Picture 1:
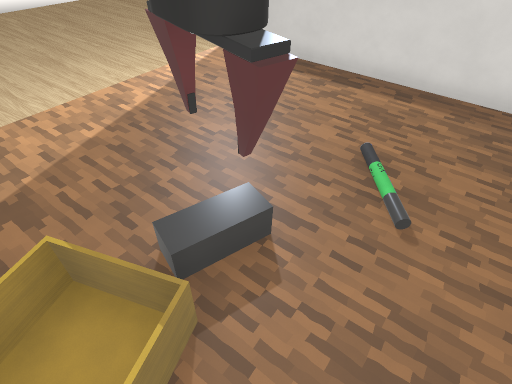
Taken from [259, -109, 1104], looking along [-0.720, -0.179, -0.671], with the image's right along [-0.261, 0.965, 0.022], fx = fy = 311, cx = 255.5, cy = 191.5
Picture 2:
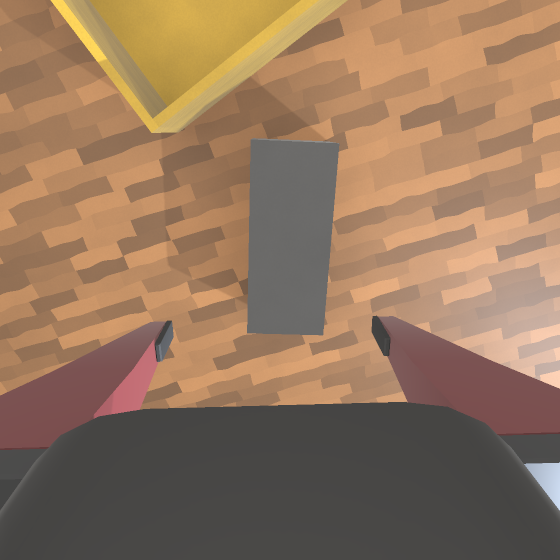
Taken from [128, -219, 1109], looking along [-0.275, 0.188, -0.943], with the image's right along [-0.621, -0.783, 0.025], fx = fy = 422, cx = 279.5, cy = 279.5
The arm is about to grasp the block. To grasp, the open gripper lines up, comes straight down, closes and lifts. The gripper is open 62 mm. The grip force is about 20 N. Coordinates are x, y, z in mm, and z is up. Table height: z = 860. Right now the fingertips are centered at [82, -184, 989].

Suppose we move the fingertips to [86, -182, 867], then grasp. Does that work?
No
